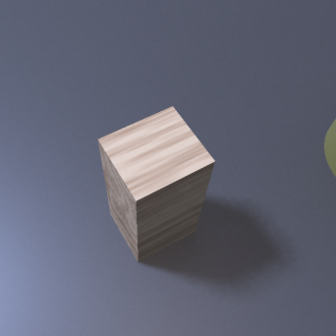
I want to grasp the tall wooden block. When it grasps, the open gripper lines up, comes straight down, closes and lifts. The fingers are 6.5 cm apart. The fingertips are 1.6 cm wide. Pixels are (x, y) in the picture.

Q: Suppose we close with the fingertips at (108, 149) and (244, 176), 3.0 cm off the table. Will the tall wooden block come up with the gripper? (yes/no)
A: no
